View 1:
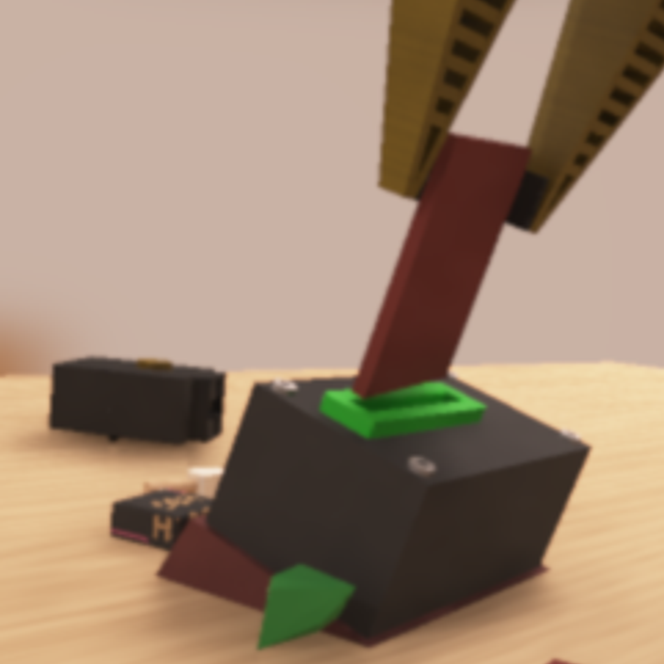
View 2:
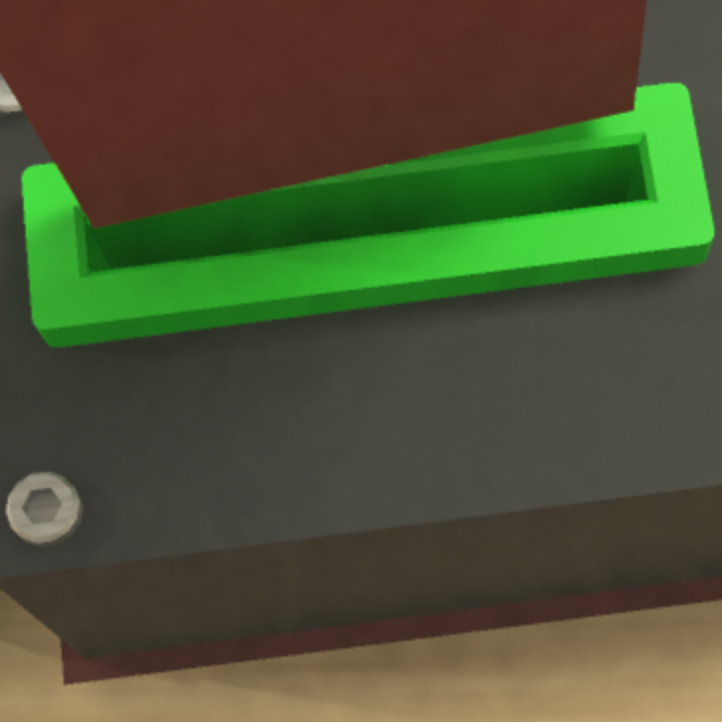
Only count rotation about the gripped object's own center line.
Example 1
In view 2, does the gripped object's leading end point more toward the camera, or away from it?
away
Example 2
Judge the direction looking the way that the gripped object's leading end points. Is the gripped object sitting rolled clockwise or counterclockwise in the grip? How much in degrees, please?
11° counterclockwise
